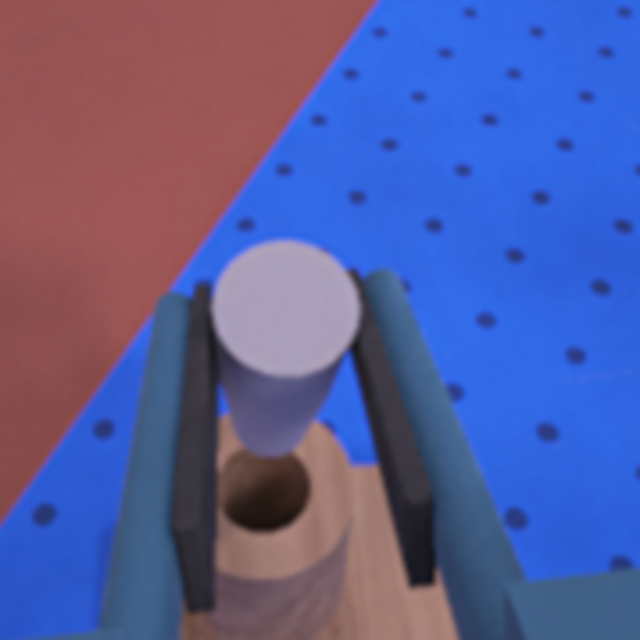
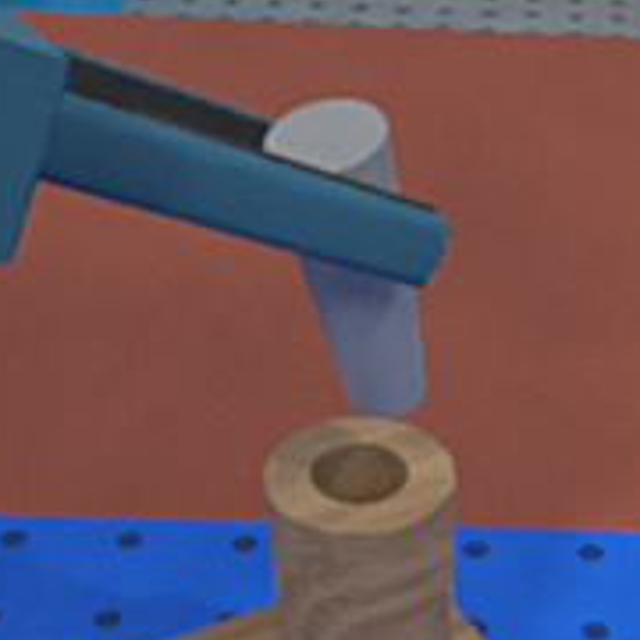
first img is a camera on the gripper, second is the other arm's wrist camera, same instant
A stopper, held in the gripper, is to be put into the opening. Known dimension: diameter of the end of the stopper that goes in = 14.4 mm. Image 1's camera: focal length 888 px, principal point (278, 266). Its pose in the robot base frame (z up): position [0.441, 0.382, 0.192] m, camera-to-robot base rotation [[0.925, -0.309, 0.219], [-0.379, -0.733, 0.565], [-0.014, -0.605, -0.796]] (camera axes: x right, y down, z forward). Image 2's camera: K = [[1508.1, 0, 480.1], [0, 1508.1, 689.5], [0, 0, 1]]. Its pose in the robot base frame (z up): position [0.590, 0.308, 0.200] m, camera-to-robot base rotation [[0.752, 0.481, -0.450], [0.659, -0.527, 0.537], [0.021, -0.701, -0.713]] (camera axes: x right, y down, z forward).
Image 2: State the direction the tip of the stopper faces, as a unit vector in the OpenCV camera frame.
[0.13, 0.58, 0.80]

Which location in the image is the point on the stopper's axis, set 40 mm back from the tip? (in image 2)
(328, 149)

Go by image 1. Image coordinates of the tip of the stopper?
(270, 419)

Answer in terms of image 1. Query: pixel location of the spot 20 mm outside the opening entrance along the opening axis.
(259, 427)

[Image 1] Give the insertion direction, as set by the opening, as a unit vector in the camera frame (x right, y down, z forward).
[0.01, 0.61, 0.80]

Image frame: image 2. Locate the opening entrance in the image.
(359, 473)

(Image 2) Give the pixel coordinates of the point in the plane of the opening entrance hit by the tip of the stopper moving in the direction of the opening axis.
(389, 470)

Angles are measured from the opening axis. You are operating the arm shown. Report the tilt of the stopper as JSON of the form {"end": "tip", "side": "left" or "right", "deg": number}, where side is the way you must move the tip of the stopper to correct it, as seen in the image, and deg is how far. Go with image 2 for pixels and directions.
{"end": "tip", "side": "left", "deg": 9}

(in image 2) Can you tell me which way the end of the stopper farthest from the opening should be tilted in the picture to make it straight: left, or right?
Right

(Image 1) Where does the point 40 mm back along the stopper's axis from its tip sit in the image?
(285, 313)

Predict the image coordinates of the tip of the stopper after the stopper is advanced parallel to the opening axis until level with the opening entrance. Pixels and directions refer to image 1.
(272, 461)

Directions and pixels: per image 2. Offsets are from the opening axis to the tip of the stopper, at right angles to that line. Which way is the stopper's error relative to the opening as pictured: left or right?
Right

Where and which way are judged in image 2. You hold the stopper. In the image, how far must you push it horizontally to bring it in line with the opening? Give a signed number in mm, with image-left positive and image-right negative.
+4.5 mm

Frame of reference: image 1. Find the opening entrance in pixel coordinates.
(263, 487)

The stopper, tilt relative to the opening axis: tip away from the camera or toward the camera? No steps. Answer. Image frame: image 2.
away

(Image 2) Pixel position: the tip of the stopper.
(387, 391)

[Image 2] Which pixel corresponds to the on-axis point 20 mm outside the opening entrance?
(354, 359)

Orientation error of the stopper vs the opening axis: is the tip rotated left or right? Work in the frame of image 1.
left

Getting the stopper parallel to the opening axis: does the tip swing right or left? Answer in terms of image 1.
right

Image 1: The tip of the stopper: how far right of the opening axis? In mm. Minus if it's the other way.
+1.6

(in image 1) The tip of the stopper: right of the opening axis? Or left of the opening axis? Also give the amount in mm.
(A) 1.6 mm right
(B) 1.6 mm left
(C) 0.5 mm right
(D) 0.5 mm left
A
